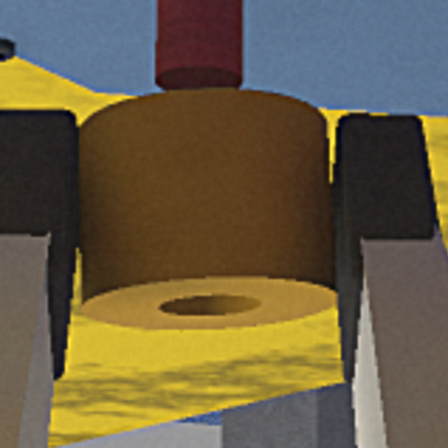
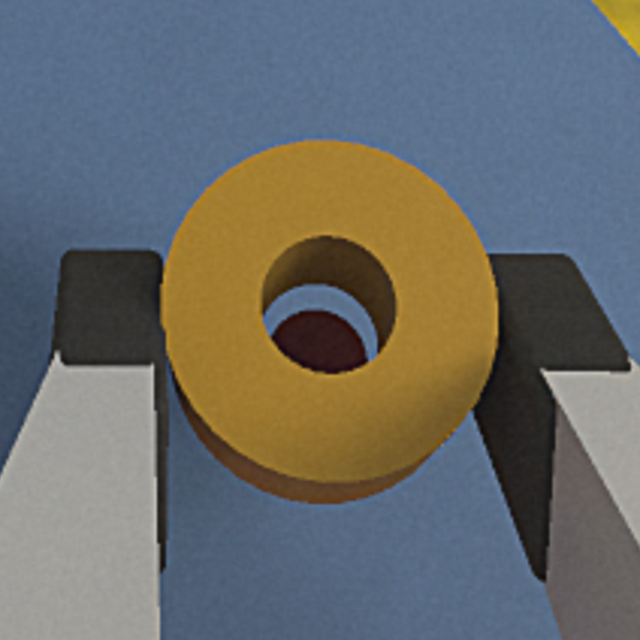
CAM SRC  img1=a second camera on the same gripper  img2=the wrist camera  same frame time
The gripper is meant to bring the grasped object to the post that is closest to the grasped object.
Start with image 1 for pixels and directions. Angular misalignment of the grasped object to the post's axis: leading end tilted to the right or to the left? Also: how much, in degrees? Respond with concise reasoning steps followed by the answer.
Leading end at (202, 128)
10 mm back along its center line: (206, 218)
If it were straight, that would be at (201, 218)
The difference has a component of 5.2 px to the right
At about 9.37 px/mm, that's 5.2 / 9.37 = 0.6 mm
Its rear end leans asin(0.6 / 10) = 3° that way, so its leading end points to the left
So: 3 deg left

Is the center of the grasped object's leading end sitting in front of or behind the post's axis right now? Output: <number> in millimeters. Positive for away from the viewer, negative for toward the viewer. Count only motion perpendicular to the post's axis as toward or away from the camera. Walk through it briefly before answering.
Leading end at (202, 128), post at (199, 81)
Gap along the axis ≈ 5.2 mm
Pushed straight on, it lands at (203, 83)
Its miss has a component of 2.1 px away from the viewer
Scale that way ≈ 3.22 px/mm
Offset = 2.1 / 3.22 = 0.7 mm
So: +0.7
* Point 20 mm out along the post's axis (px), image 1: (196, 260)
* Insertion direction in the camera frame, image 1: [0.01, -0.97, 0.25]
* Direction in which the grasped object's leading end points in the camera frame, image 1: [-0.04, -0.97, 0.23]
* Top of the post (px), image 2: (316, 361)
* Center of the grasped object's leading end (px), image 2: (317, 345)
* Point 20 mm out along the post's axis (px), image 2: (341, 325)
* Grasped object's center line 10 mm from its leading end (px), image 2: (322, 325)
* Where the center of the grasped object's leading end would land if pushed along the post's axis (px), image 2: (311, 354)
